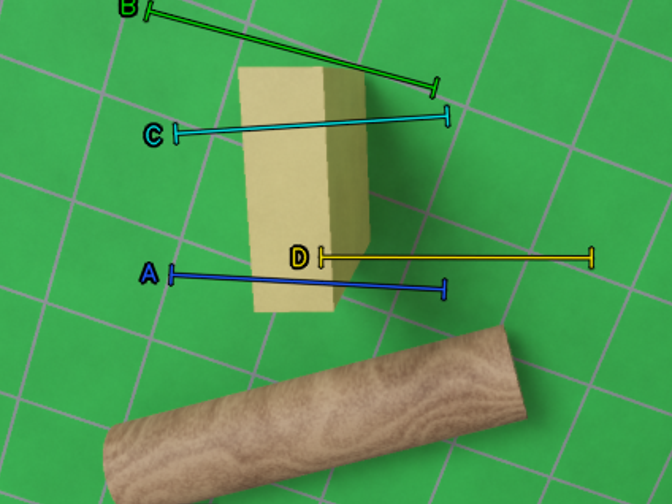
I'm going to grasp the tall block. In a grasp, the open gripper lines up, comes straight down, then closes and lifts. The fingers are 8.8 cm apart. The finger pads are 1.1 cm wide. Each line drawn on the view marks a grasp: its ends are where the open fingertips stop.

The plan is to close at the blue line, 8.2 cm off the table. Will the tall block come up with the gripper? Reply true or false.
true
